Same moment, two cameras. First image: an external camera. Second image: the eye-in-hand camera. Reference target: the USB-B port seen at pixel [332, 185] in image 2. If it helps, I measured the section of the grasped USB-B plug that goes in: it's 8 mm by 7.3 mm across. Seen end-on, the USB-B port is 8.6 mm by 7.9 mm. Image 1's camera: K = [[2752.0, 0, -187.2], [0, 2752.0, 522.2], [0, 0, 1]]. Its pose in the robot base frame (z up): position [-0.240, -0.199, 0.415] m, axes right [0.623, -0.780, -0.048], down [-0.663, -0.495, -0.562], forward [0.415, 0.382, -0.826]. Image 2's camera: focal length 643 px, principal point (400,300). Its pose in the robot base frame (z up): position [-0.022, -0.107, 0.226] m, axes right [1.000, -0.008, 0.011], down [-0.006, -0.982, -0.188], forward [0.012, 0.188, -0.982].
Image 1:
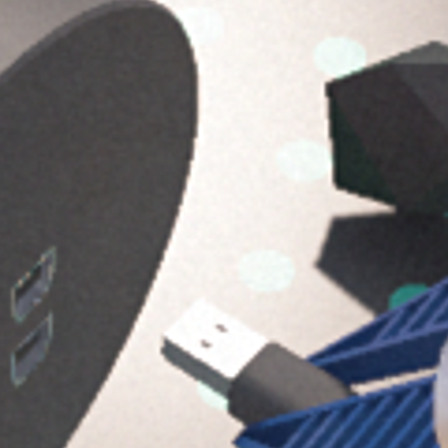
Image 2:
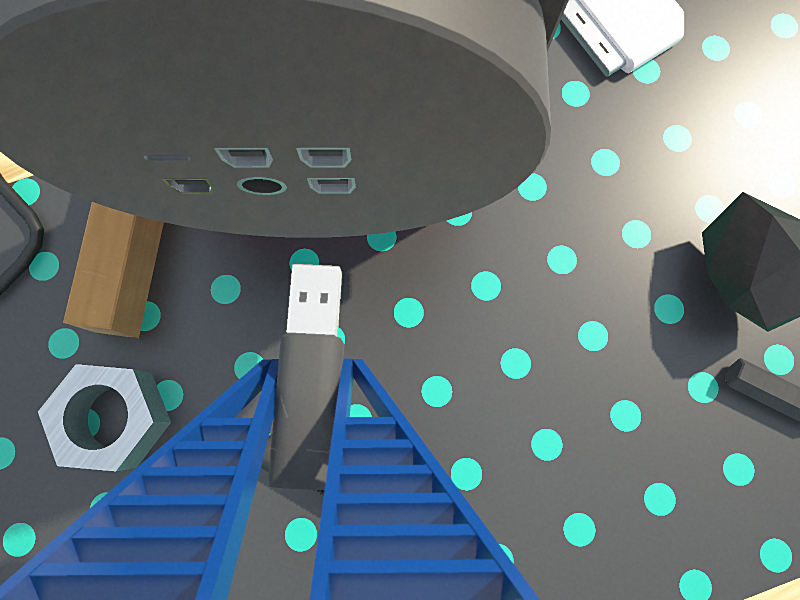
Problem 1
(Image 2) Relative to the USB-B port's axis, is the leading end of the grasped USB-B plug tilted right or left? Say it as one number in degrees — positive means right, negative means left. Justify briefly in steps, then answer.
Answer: Leading end at (318,269)
30 mm back along its center line: (304,445)
If it were straight, that would be at (316,446)
The difference has a component of 11.2 px left
At about 6.1 px/mm, that's 11.2 / 6.1 = 1.8 mm
Its tail end leans asin(1.8 / 30) = 3° that way, so its leading end points right
Answer: 3
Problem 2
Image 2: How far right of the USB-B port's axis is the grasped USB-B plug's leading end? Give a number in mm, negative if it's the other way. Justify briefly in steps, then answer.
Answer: Leading end at (318,269), USB-B port at (332,185)
Gap along the axis ≈ 24.3 mm
Pushed straight in, it lands at (321,139)
Its miss has a component of 12.1 px left
Scale that way ≈ 5.05 px/mm
Offset = 12.1 / 5.05 = 2.4 mm
Answer: -2.4
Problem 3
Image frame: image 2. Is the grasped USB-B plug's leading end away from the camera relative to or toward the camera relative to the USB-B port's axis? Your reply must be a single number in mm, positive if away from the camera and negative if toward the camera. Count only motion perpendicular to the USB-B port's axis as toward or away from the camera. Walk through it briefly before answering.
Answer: Image 2: leading end at (318,269), USB-B port at (332,185)
Image 1: leading end at (178,331), USB-B port at (31,352)
Let g be the gap along the axis, d the offset away from image 2's camera, and s the offset to the right in image 2
s ≈ -2.4 mm
In image 2 it looks 14.5 mm out along the axis: 0.93 g + 0.36 d = 14.5
In image 1 it looks -12.5 mm across the axis (down is positive): 0.62 d - 0.78 s = -12.5
Solving: g = 24.6 mm, d = -23.2 mm
Answer: -23.2
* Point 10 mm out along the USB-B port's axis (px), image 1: (86,384)
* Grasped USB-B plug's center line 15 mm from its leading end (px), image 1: (266,387)
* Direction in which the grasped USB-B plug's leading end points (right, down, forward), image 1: [-0.74, -0.53, 0.41]
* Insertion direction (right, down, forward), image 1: [-0.78, -0.49, 0.38]
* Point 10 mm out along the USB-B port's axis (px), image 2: (332,230)
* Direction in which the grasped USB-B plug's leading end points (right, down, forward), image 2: [0.05, -0.98, 0.19]
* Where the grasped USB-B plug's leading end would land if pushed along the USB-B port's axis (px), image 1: (34,250)
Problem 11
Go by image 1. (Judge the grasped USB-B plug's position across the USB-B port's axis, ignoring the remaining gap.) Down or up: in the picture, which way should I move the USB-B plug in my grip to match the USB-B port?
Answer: down
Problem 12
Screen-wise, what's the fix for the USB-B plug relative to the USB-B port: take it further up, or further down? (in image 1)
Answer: Take it further down on the screen.
